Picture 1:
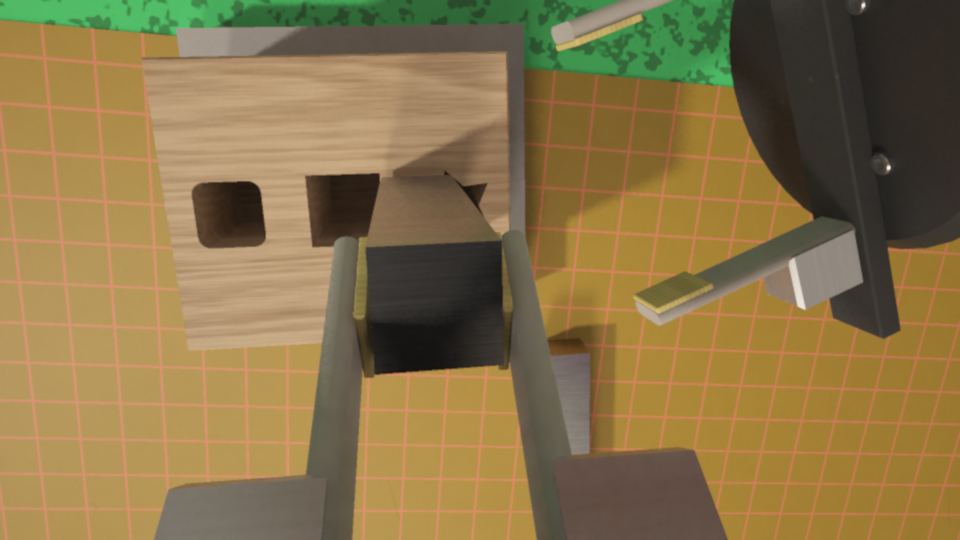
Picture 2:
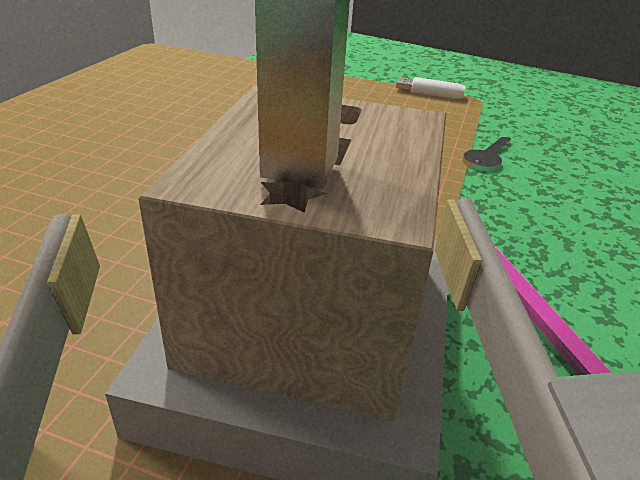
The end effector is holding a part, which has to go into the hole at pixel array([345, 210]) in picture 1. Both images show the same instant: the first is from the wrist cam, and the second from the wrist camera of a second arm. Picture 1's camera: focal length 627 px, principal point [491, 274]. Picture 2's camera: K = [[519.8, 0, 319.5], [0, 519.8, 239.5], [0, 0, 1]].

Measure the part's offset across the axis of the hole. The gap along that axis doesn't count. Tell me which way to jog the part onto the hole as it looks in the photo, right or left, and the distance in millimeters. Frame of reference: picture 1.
Left, 16.0 millimeters

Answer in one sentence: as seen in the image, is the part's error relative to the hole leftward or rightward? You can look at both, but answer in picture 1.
Its error is rightward.

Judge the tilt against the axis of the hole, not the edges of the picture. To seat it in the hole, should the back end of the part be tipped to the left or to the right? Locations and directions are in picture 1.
left

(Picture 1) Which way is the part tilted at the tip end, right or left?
Left
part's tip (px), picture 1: [417, 210]
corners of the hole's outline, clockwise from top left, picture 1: [304, 175], [379, 172], [384, 244], [312, 247]
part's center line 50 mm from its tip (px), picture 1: [428, 265]
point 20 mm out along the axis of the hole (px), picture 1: [332, 227]
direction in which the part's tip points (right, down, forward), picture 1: [-0.14, -0.26, 0.96]
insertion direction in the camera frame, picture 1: [-0.10, -0.26, 0.96]
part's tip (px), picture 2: [300, 166]
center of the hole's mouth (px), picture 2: [316, 147]
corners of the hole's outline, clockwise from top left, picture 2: [295, 130], [351, 139], [340, 165], [278, 155]
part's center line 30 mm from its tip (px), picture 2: [303, 36]
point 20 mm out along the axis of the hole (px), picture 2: [320, 71]
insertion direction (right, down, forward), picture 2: [-0.06, 0.81, 0.58]
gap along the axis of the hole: 2.2 mm
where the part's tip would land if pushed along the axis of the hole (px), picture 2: [300, 174]
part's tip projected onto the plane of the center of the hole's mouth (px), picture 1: [418, 208]
